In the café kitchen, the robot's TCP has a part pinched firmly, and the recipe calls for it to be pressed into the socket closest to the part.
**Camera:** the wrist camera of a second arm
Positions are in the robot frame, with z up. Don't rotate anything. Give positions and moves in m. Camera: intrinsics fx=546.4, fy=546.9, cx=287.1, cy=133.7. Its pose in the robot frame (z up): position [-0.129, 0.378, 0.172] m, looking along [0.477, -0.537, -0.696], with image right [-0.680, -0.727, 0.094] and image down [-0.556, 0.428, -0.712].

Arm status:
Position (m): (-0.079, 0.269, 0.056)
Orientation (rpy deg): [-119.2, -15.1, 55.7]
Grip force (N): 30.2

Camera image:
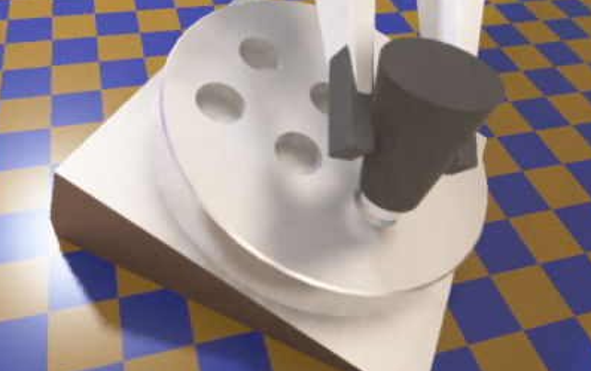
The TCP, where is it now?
(-0.079, 0.269, 0.056)
